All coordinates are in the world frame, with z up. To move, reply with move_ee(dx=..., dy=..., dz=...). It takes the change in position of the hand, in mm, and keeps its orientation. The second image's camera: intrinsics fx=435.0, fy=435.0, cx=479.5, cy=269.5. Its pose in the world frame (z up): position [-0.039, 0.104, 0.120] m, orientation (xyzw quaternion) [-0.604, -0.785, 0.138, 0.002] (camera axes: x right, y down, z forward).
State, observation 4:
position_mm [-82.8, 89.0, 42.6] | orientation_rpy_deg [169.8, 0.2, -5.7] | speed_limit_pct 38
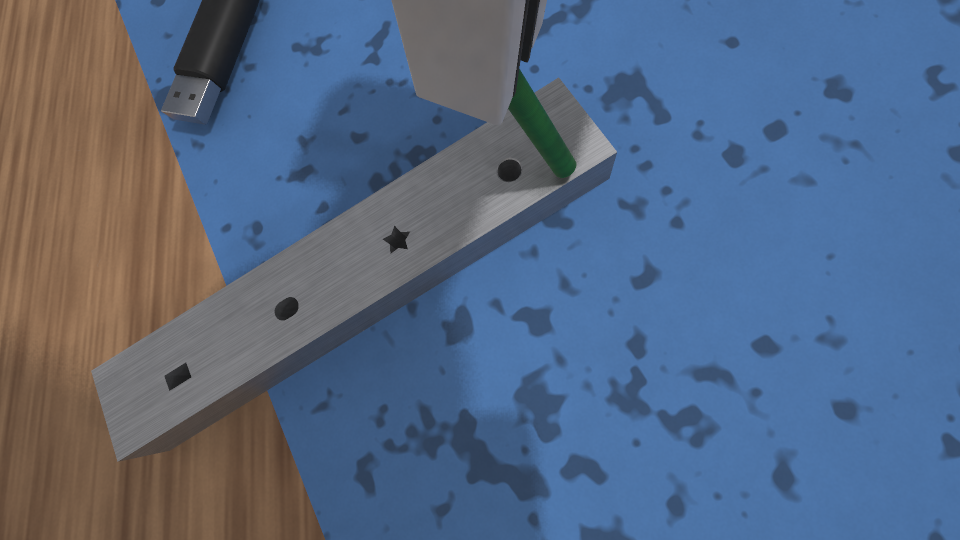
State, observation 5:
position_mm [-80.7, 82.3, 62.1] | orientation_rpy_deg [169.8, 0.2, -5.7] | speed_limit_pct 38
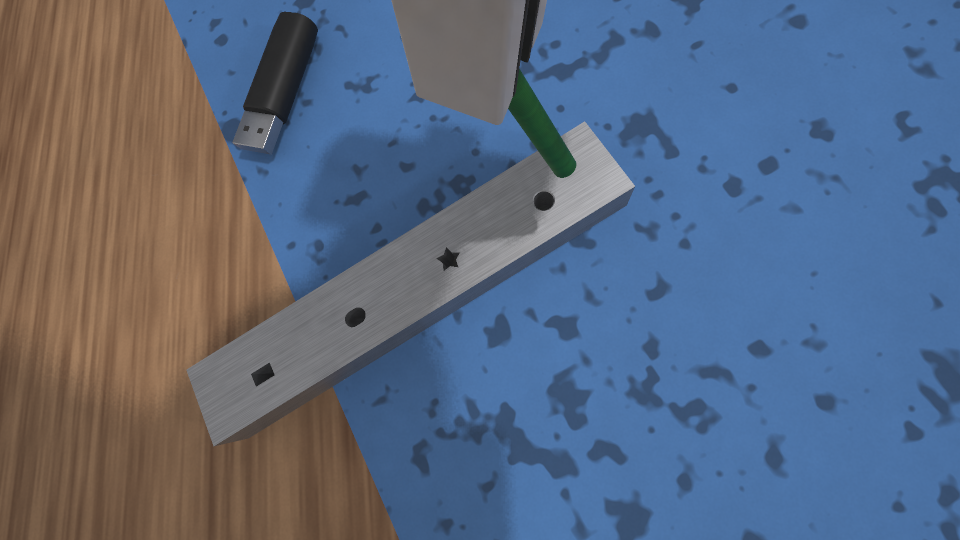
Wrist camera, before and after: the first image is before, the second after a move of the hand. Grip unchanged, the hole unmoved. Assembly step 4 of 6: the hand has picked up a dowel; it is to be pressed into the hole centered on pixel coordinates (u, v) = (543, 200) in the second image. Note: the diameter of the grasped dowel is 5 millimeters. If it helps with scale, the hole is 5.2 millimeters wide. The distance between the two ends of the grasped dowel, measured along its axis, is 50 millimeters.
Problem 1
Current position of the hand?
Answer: [-80.7, 82.3, 62.1]
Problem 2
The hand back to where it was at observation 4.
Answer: move_ee(dx=-2.1, dy=6.7, dz=-19.5)
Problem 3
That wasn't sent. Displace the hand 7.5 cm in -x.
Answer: move_ee(dx=-75.0, dy=0.0, dz=0.0)
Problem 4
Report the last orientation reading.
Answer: [169.8, 0.2, -5.7]
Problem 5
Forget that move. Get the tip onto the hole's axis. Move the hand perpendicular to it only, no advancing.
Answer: move_ee(dx=-0.1, dy=-5.0, dz=0.0)
